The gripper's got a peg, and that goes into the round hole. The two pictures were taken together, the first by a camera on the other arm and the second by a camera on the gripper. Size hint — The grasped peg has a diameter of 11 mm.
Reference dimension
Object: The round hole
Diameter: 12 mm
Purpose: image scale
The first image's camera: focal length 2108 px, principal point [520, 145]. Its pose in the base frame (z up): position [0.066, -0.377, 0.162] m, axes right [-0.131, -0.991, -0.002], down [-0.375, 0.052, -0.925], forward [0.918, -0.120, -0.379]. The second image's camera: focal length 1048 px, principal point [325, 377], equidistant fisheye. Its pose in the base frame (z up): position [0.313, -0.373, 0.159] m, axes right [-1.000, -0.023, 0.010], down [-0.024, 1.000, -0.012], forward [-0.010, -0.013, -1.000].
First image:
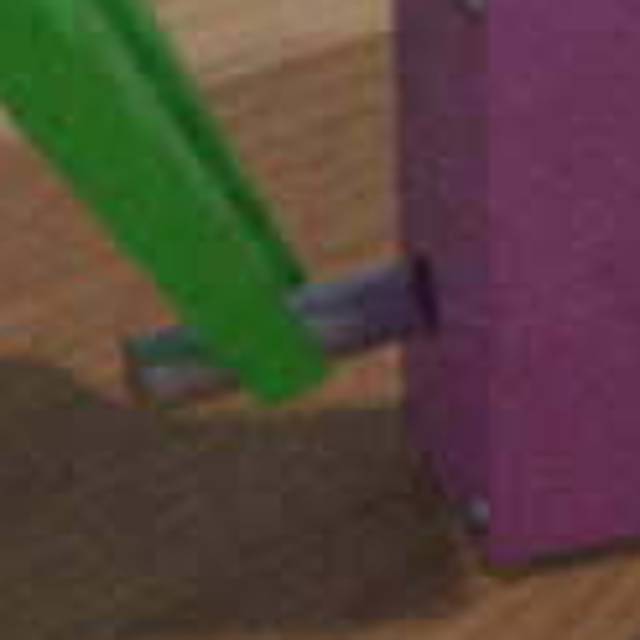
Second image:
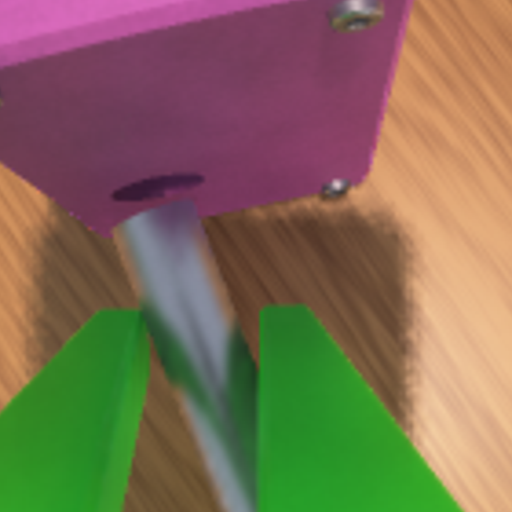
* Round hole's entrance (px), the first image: [424, 294]
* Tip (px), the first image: [399, 300]
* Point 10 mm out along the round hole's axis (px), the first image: [356, 306]
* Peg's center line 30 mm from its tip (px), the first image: [201, 359]
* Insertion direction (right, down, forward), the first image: [0.93, -0.14, 0.33]
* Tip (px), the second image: [152, 216]
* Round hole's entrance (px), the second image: [157, 187]
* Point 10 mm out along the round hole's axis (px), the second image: [173, 264]
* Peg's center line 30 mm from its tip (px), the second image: [237, 439]
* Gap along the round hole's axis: 3 mm
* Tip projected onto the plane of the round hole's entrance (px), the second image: [147, 191]
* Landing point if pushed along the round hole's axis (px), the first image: [421, 296]
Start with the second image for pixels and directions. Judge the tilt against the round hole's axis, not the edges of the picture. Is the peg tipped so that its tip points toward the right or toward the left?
Its tip points toward the left.
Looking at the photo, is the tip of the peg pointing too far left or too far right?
It's pointing too far left.
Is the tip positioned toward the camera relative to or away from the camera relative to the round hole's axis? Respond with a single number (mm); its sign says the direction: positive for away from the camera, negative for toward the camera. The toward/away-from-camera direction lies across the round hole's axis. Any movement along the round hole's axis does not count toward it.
1
